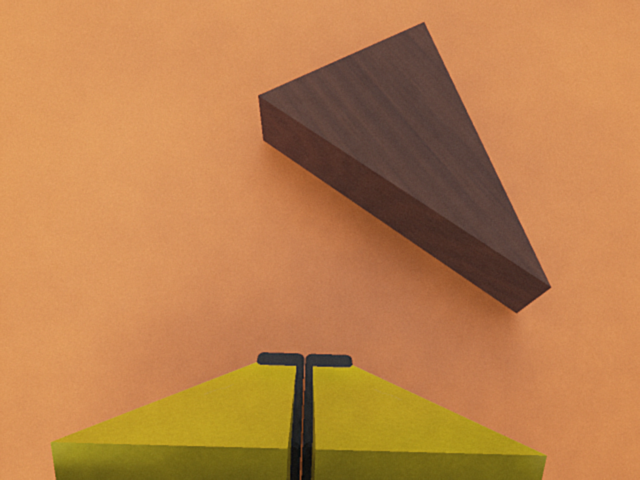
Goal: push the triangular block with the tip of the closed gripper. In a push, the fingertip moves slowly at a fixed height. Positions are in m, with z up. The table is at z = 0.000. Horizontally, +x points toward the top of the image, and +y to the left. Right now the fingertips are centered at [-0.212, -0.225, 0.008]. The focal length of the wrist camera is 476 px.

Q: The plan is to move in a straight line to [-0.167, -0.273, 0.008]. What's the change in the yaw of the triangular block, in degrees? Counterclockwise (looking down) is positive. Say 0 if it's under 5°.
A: 31
